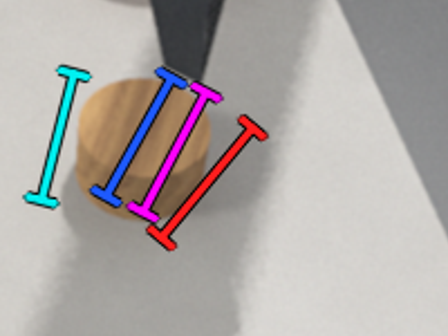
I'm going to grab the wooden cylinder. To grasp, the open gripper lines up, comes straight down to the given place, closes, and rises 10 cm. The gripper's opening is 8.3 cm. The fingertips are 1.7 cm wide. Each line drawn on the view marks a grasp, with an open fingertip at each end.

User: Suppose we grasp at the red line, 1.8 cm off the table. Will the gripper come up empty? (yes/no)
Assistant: yes
